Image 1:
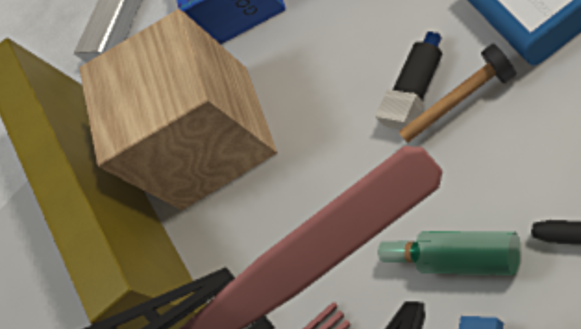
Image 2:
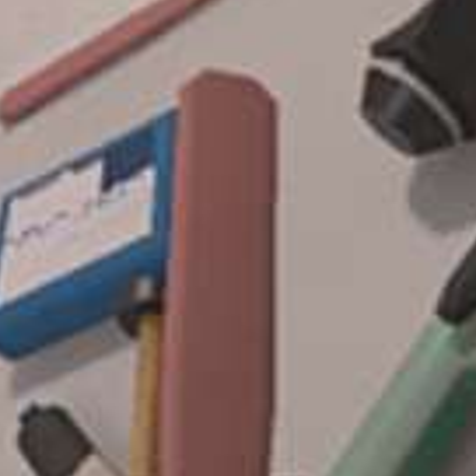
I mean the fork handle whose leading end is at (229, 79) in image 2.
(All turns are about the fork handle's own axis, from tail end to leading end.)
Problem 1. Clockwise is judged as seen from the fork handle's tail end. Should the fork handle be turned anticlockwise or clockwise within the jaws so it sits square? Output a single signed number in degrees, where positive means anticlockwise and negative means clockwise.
17
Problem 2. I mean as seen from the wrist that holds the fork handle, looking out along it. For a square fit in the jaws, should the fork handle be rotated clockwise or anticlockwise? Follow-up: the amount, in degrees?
anticlockwise, 17 deg
